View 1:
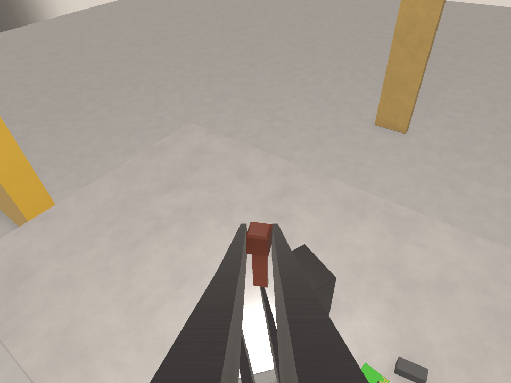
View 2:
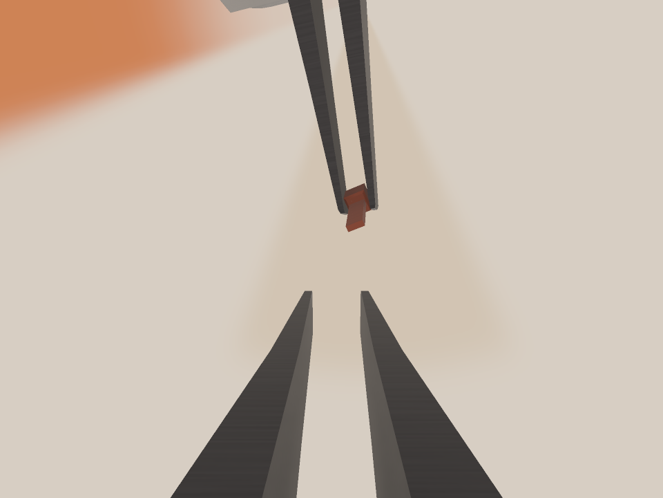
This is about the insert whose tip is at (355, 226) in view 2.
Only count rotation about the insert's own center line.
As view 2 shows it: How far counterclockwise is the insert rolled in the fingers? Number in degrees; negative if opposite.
+12.8
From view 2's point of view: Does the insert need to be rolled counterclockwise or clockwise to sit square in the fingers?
clockwise
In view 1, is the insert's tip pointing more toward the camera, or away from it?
away
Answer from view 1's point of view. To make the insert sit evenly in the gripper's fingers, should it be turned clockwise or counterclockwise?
counterclockwise
